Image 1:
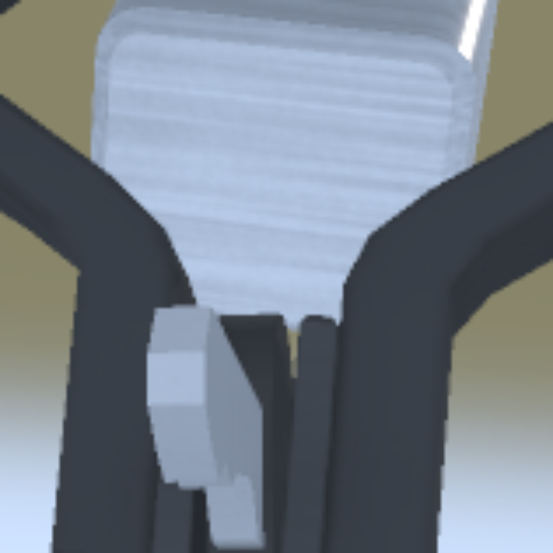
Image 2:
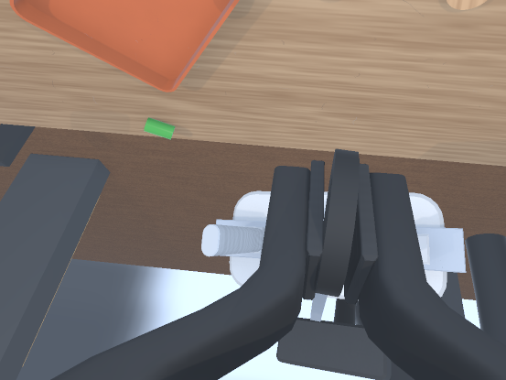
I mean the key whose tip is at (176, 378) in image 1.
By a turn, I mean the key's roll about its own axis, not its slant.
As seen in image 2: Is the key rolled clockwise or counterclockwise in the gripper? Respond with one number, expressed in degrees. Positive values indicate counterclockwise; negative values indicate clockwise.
-5

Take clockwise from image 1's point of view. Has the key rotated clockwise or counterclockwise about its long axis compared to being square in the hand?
counterclockwise

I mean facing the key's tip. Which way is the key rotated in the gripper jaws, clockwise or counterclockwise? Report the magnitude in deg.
counterclockwise, 5 degrees

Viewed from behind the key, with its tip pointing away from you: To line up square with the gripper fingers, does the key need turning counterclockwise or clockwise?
counterclockwise
